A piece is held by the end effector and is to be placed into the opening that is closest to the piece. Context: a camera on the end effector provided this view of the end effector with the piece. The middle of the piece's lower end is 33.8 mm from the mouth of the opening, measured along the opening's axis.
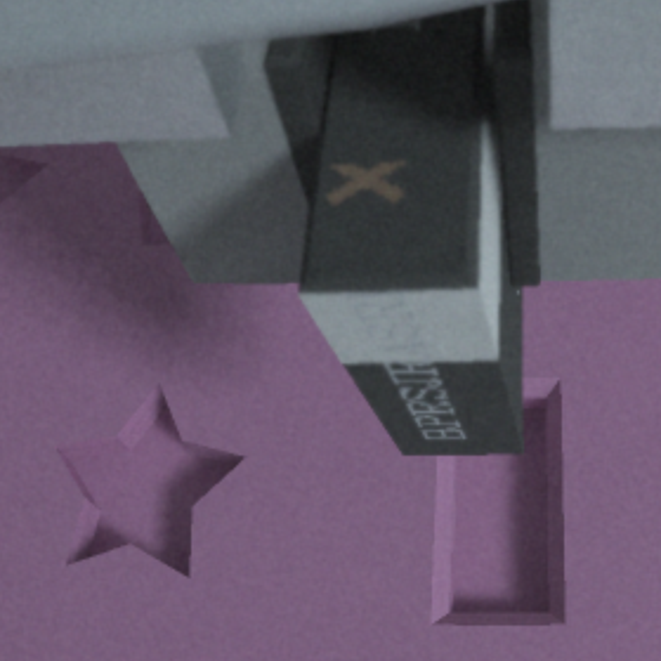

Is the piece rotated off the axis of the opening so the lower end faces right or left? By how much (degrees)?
Right, 3°

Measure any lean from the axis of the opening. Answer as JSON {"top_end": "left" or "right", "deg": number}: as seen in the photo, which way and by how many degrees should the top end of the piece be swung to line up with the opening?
{"top_end": "right", "deg": 3}

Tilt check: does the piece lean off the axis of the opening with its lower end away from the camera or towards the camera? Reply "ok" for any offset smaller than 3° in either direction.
Away

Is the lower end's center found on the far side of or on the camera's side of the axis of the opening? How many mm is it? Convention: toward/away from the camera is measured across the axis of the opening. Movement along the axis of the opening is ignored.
Far side, 6.9 mm

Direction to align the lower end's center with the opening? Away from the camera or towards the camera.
Towards

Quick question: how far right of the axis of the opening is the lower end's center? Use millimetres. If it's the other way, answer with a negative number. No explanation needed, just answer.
-0.3
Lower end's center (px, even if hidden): (466, 317)
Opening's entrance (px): (499, 496)
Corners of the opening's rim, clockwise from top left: (455, 392), (545, 391), (548, 609), (448, 608)
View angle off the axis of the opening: 19°
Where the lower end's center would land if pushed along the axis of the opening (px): (488, 447)
